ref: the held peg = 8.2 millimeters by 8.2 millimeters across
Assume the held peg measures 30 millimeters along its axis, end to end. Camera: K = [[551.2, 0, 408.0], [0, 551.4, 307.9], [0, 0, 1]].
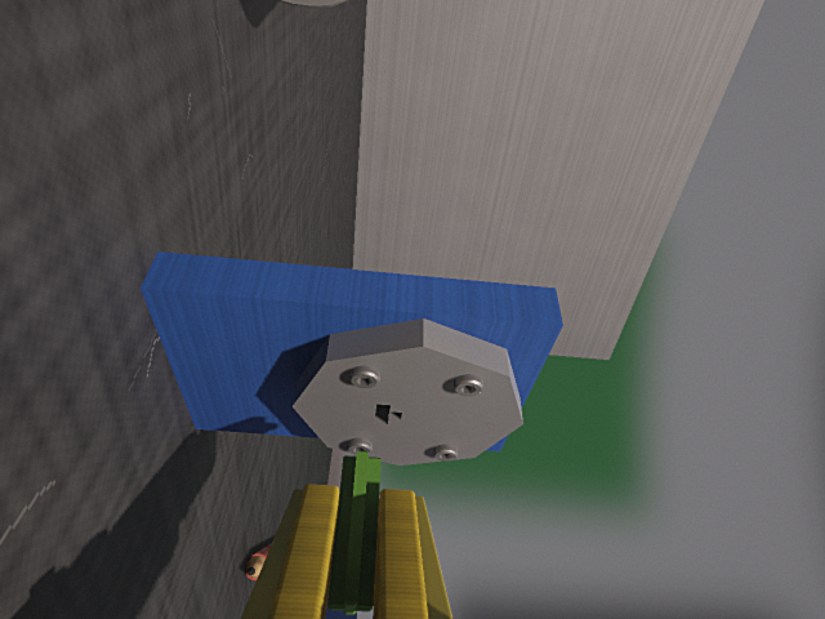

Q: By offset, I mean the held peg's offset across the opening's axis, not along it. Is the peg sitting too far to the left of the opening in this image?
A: Yes
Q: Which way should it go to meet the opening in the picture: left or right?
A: Right
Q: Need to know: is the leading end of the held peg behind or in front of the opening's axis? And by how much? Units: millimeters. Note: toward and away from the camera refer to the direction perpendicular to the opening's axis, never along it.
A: behind, 1 mm
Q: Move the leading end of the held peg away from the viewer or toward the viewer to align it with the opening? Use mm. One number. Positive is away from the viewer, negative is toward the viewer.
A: -1
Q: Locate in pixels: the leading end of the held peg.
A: [362, 457]
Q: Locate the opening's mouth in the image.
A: [382, 414]
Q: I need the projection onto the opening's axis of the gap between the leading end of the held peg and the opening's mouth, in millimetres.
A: 11 mm
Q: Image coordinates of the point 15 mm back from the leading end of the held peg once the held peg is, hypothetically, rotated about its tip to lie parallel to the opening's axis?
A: [356, 527]
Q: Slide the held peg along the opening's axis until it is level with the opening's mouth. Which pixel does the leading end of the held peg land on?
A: [366, 415]
